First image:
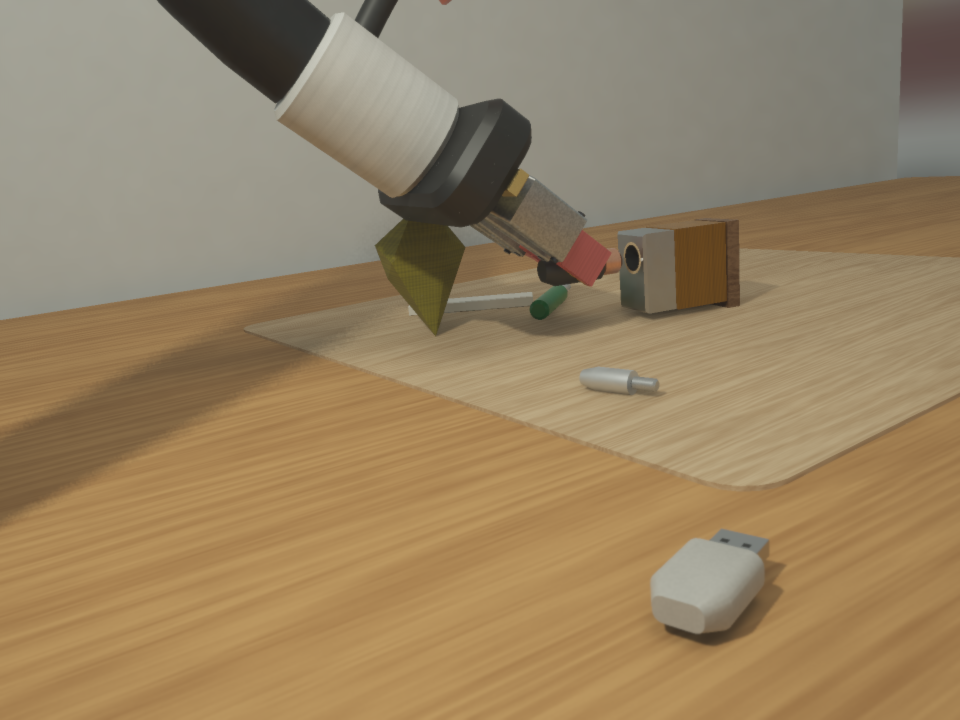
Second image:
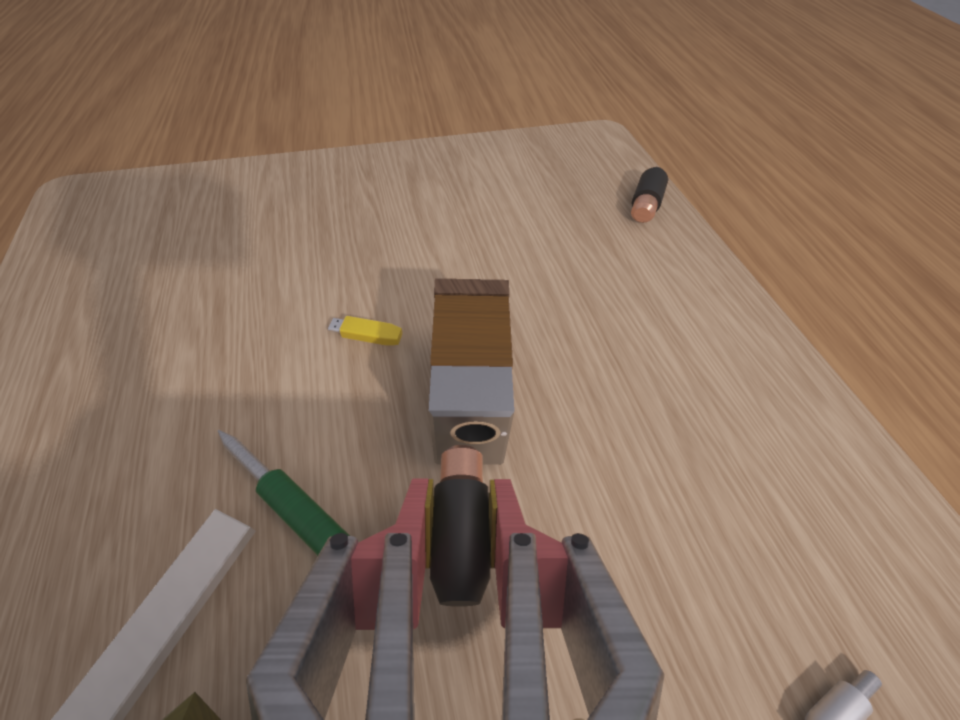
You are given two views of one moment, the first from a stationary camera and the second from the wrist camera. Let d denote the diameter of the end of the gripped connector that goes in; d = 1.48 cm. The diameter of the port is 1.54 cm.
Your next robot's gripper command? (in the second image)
Move the gripped connector 0.49 cm right and 0.07 cm closer to the camera. Then slide it straight in.
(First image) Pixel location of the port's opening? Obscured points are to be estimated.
[632, 258]
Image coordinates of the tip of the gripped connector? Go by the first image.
[617, 260]
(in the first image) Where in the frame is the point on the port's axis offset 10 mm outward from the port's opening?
[617, 260]
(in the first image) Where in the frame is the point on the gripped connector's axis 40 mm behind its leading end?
[556, 269]
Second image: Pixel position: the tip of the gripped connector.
[461, 450]
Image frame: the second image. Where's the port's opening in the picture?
[475, 433]
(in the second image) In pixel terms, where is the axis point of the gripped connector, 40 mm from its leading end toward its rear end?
[460, 570]
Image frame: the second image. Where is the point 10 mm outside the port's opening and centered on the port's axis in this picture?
[475, 458]
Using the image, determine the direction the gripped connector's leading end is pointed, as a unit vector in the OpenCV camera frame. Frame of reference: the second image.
[-0.01, -0.82, 0.58]
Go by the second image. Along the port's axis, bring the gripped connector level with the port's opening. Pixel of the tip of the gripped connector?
[462, 434]
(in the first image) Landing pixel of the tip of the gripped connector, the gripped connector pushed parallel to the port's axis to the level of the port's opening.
[627, 258]
